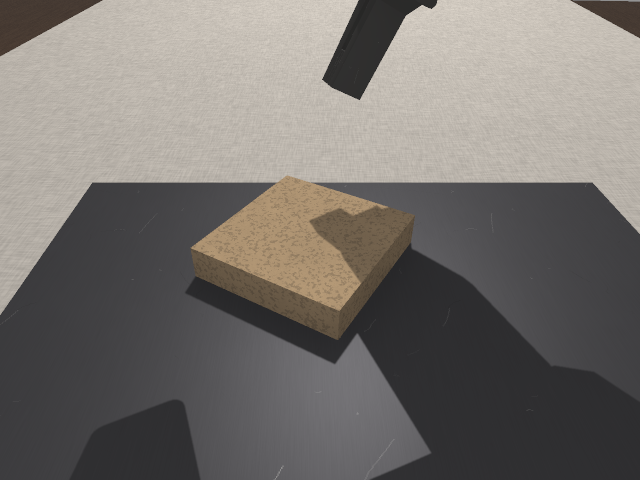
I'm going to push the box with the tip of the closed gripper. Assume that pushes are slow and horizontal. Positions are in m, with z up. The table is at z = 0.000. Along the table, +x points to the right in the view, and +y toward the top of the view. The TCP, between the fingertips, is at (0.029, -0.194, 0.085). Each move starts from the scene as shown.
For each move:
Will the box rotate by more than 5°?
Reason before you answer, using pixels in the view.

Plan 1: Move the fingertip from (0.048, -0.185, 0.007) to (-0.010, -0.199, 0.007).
Center of mass: (308, 244)
Path: (363, 195) to (280, 205)
Looking along the push, its line passes 0.053 m right of the center of mass.
Pushing on the right turns it counterclockwise.
Answer: Yes.

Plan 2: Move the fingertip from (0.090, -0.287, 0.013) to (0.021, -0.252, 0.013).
Center of mass: (308, 244)
Path: (457, 286) to (326, 245)
Looking along the push, its line passes 0.001 m right of the center of mass.
That leaves almost no lever to turn it.
Answer: No.

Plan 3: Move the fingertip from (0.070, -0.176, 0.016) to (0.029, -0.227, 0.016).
Center of mass: (308, 244)
Path: (395, 177) to (338, 217)
Looking along the push, its line passes 0.001 m left of the center of mass.
That leaves almost no lever to turn it.
Answer: No.

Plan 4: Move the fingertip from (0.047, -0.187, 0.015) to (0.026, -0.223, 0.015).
Center of mass: (308, 244)
Path: (363, 186) to (333, 215)
Looking along the push, its line passes 0.001 m left of the center of mass.
That leaves almost no lever to turn it.
Answer: No.

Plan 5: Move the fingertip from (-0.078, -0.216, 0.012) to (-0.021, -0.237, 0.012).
Center of mass: (308, 244)
Path: (173, 211) to (258, 230)
The line of the push goes through the center of mass.
That leaves almost no lever to turn it.
Answer: No.
